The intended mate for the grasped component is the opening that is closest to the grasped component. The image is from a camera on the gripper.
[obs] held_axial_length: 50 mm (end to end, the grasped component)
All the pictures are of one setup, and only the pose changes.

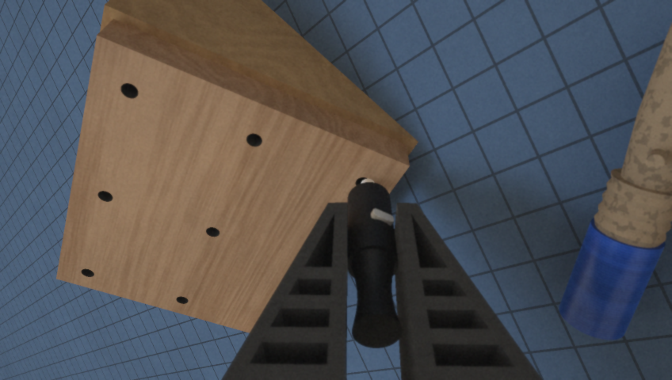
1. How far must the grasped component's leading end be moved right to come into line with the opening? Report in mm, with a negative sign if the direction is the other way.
-1.3
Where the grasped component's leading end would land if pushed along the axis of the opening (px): [367, 183]
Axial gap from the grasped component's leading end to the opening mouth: 0.5 mm

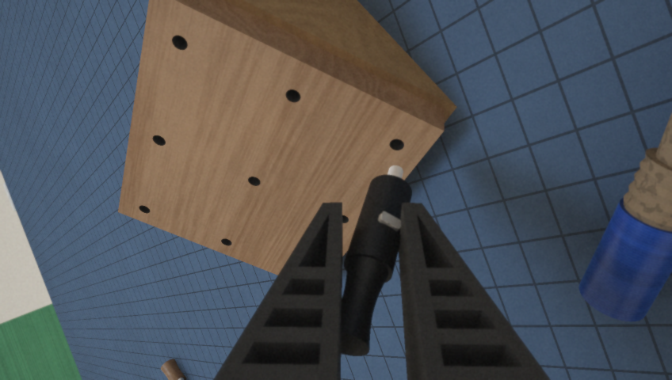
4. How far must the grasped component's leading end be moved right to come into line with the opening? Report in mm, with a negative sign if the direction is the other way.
-0.8
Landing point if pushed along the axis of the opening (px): [399, 148]
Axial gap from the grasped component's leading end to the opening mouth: 9.2 mm
